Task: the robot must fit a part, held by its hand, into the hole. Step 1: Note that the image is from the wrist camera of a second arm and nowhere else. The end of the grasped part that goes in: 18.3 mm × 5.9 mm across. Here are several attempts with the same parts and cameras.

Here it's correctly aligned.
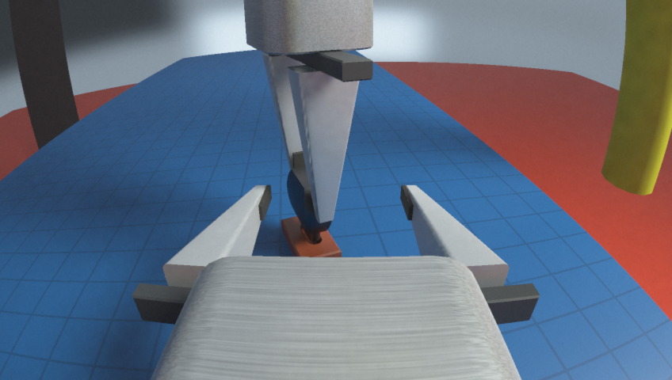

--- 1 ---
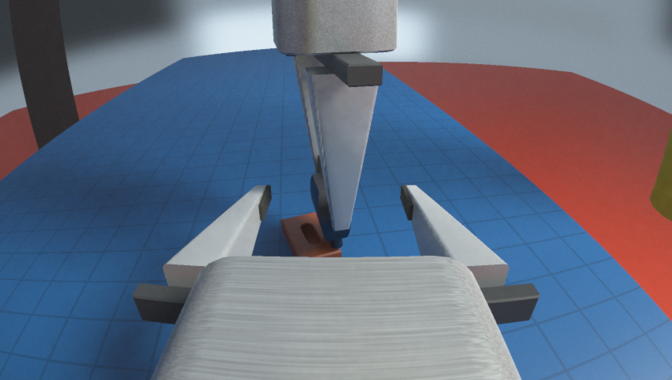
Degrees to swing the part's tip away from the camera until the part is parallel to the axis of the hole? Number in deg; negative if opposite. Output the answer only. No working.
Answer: +5
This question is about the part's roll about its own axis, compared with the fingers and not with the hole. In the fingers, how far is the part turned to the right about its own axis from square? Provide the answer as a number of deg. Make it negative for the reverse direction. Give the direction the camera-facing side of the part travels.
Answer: 0

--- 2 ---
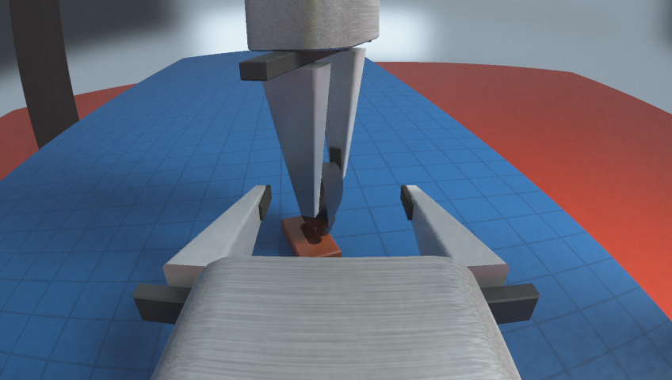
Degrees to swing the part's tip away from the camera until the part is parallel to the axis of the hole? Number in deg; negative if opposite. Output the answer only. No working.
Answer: +4
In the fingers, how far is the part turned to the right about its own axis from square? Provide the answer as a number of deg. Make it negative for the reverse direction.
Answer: +5

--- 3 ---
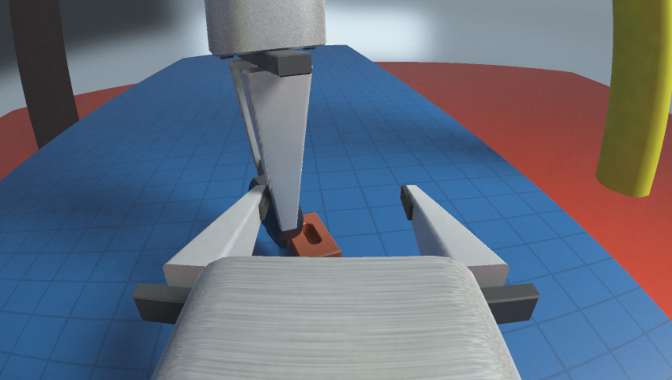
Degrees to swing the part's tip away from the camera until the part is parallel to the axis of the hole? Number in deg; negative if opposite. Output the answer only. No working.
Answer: -5
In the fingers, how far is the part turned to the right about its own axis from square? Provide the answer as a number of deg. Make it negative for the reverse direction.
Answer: +14

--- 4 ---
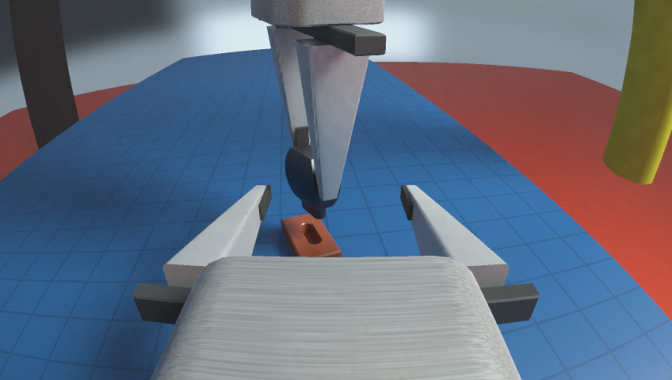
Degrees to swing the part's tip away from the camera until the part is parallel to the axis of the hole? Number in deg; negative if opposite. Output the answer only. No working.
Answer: +4
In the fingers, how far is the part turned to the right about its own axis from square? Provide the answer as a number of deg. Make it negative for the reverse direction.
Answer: +10

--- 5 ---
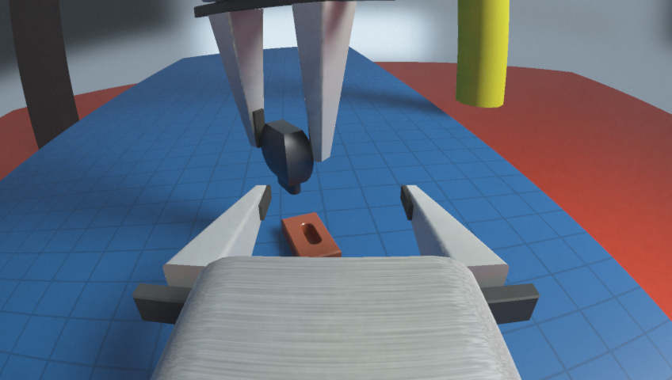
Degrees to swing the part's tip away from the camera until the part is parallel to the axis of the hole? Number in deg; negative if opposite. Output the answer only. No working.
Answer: +1
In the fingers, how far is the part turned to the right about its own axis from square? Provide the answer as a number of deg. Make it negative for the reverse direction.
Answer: -24

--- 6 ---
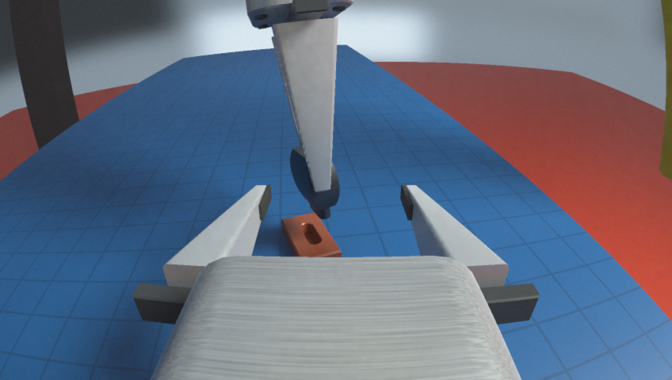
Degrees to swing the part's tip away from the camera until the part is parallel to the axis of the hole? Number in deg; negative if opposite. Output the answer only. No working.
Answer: +6
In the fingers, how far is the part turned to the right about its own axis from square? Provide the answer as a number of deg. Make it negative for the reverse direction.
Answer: +12

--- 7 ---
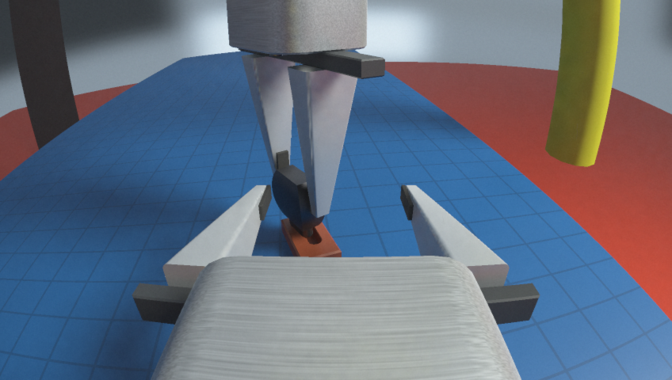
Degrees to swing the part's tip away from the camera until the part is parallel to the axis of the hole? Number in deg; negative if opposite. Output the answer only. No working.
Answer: 0
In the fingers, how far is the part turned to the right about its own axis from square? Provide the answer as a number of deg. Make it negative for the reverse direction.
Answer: 0
